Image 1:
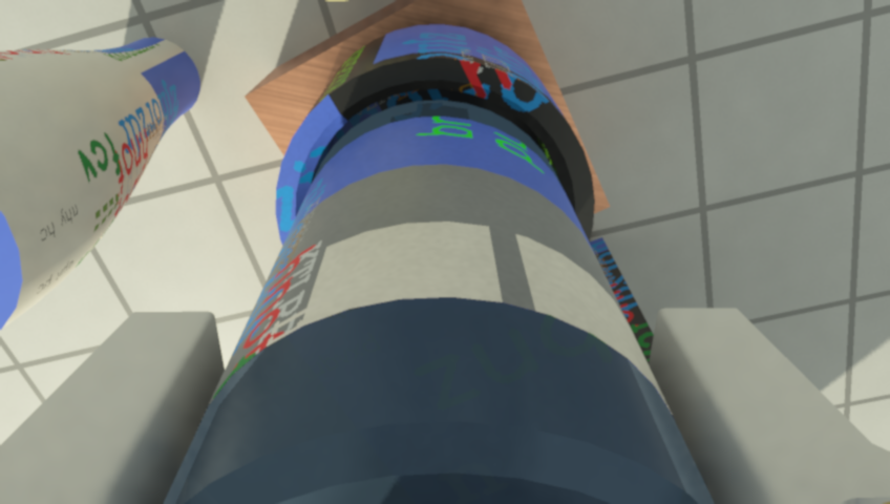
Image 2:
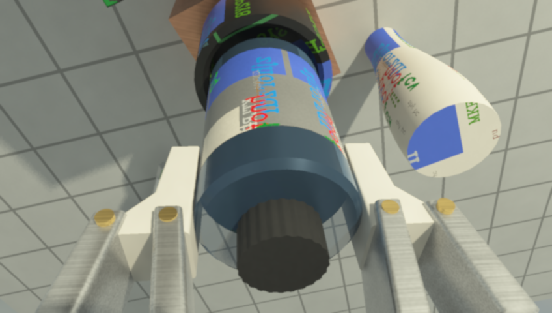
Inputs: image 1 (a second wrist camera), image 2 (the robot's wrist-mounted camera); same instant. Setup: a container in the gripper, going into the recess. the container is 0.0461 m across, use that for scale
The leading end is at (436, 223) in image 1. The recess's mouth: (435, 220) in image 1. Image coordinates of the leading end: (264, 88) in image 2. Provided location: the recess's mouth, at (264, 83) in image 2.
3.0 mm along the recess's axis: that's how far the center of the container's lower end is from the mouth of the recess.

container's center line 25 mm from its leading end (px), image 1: (436, 295)
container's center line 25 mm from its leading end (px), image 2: (267, 120)
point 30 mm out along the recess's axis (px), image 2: (268, 121)
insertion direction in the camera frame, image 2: [-0.08, -0.61, 0.78]
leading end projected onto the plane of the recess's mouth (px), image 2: (264, 84)
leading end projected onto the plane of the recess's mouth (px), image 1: (436, 216)

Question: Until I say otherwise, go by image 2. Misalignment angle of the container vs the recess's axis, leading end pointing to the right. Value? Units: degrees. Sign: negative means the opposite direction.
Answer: 0

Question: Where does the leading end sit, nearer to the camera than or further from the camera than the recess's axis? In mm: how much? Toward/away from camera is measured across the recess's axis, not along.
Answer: 0.8 mm further

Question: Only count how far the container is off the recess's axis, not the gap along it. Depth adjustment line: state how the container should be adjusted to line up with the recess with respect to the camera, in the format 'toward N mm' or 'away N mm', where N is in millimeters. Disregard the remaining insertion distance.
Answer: toward 0.8 mm

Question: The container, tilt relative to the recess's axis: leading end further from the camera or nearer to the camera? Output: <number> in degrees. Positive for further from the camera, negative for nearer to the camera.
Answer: 0
